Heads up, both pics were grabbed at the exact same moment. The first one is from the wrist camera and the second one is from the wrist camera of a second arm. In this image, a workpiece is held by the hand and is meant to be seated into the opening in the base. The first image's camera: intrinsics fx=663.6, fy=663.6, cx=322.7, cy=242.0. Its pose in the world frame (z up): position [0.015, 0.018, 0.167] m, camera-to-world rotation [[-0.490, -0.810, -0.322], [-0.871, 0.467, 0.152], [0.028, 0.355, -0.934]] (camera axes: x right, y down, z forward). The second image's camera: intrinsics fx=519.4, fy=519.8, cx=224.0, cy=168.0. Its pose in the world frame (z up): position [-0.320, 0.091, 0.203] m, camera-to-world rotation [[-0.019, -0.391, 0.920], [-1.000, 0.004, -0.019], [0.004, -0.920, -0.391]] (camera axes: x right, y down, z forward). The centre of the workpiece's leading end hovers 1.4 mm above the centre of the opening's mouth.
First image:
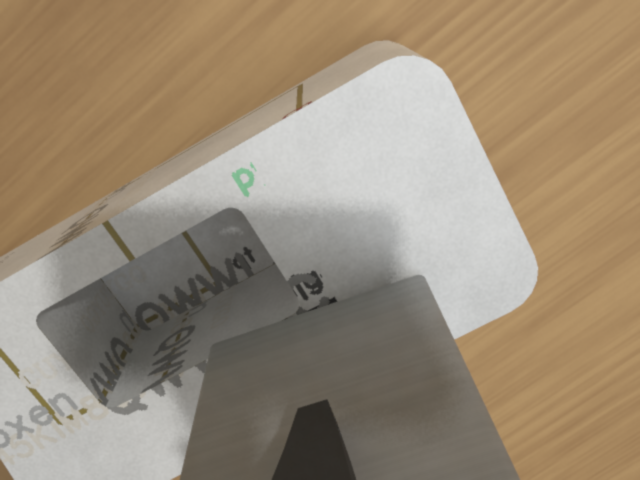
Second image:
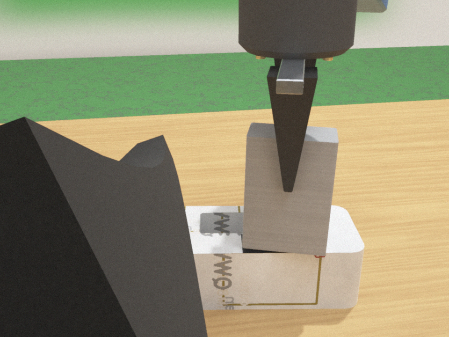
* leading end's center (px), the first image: [333, 356]
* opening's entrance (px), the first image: [167, 313]
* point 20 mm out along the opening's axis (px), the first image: [147, 362]
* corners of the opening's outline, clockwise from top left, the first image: [30, 317], [236, 202], [304, 308], [107, 411]
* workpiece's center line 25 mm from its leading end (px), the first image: [341, 426]
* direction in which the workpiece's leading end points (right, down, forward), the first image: [-0.04, -0.35, 0.94]
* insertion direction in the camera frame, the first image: [-0.03, -0.36, 0.93]
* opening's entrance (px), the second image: [239, 222]
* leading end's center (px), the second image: [284, 241]
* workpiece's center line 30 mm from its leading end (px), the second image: [287, 196]
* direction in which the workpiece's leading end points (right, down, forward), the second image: [-0.02, 0.92, 0.39]
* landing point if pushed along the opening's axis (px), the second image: [284, 243]
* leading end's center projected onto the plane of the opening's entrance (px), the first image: [333, 353]

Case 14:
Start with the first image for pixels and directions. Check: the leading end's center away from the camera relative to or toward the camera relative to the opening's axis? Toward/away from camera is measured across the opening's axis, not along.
away

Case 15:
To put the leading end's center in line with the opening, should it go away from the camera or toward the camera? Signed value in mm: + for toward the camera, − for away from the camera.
+4.2

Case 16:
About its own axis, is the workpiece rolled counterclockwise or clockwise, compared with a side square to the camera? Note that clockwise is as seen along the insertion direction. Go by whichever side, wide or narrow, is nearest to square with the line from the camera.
counterclockwise

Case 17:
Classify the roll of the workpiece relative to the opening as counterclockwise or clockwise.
clockwise

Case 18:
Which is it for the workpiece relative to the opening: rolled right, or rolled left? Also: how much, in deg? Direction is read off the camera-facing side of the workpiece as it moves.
right, 10°

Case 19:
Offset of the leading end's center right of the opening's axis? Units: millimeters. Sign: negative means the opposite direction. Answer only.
+36.4

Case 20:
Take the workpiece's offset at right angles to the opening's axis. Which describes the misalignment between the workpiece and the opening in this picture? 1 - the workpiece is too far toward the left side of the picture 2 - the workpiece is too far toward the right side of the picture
2

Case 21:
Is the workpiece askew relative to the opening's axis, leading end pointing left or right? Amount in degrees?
left, 1°

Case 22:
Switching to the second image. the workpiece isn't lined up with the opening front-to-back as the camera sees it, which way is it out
forward, toward the camera

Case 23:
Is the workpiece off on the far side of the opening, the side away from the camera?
No
